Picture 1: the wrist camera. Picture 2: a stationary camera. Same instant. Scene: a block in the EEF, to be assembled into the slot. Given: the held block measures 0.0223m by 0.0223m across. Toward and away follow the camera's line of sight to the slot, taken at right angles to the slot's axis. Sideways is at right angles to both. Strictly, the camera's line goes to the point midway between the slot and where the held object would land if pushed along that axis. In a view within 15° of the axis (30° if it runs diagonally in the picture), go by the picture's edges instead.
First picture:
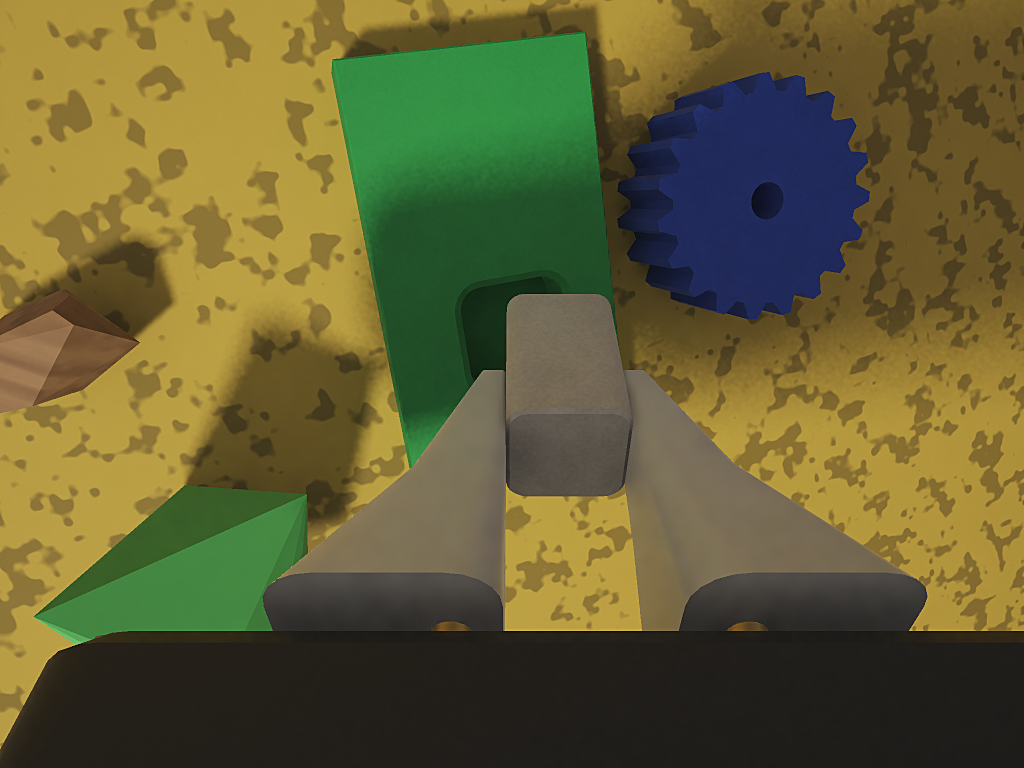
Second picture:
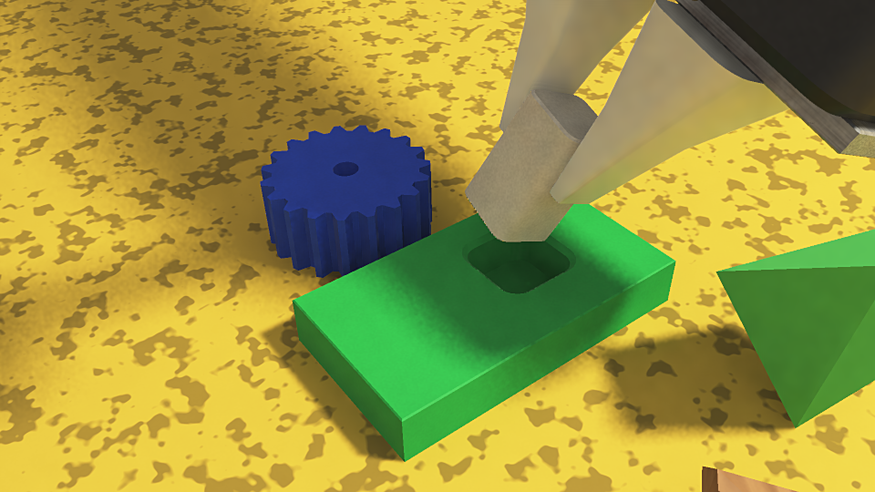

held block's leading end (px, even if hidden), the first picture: [557, 335]
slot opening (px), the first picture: [518, 335]
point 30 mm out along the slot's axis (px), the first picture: [558, 361]
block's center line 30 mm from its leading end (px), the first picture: [565, 427]
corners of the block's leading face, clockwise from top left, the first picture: [510, 294], [608, 294], [600, 372], [510, 372]
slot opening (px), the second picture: [518, 255]
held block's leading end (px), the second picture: [504, 216]
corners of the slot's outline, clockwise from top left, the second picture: [460, 250], [522, 220], [577, 260], [514, 294]
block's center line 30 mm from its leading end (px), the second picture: [560, 138]
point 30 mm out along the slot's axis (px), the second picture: [523, 172]
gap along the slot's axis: 11.9 mm
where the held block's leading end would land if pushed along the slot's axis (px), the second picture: [503, 247]
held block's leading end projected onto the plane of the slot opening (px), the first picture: [541, 326]

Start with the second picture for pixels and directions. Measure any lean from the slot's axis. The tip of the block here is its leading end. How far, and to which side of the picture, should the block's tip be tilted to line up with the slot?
29° to the right

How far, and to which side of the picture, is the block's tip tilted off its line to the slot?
29° to the left

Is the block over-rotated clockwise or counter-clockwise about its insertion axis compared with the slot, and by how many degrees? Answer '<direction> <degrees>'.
clockwise 5

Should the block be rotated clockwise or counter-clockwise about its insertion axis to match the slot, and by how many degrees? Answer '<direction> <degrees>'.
counter-clockwise 5

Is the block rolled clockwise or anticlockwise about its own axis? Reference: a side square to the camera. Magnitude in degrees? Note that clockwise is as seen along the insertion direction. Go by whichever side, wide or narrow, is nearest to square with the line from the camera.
clockwise, 35 degrees

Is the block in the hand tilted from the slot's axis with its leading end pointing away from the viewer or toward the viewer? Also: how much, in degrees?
toward, 3 degrees

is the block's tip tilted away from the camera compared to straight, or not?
no

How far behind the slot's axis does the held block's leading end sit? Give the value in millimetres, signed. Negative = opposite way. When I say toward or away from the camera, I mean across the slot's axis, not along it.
+3.6

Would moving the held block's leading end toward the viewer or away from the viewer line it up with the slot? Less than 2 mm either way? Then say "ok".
toward

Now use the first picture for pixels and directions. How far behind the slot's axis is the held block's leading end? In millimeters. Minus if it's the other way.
+3.7

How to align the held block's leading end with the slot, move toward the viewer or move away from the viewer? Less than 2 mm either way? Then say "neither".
toward
